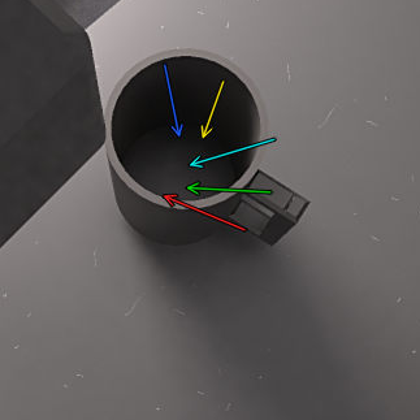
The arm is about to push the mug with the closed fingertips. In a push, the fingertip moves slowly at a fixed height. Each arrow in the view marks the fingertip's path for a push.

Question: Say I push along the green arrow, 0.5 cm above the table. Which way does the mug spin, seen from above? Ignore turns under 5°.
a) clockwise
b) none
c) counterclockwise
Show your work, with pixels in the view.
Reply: The push goes from (270, 192) to (187, 187).
In the view, it goes mostly left.
The center of mass is at (190, 169). Projected to the push's height, it's at (186, 187).
The push's line passes through the center of mass.
Pushing left, through the center of mass, slides it with almost no turn.
Answer: b
